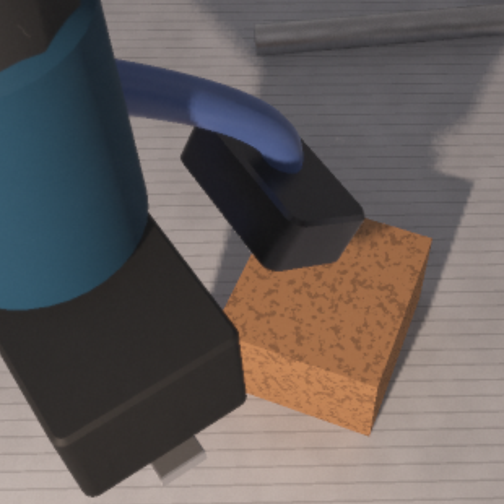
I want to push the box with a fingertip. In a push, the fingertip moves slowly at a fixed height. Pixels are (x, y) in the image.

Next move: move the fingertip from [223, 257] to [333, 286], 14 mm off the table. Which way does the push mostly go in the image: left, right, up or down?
right

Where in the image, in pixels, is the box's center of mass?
[325, 312]

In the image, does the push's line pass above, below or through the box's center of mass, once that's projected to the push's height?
Above it

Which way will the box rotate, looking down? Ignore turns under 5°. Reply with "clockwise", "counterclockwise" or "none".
clockwise
